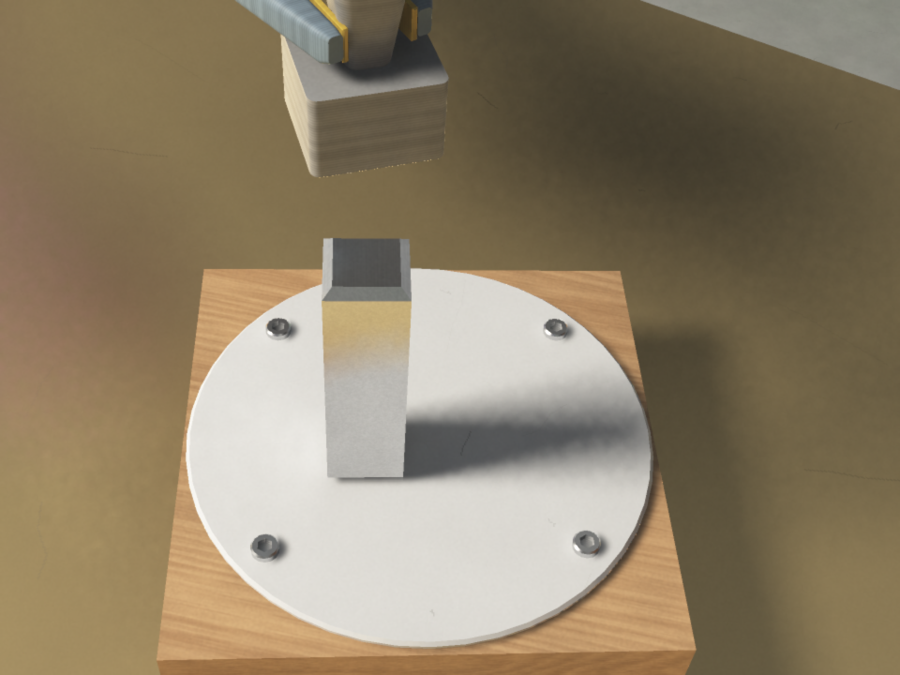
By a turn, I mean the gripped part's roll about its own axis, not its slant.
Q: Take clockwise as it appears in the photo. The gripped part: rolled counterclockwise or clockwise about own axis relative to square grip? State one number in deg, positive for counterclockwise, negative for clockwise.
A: -15.1

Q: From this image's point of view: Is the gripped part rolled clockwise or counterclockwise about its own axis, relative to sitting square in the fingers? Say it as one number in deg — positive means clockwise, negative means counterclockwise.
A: 15.1
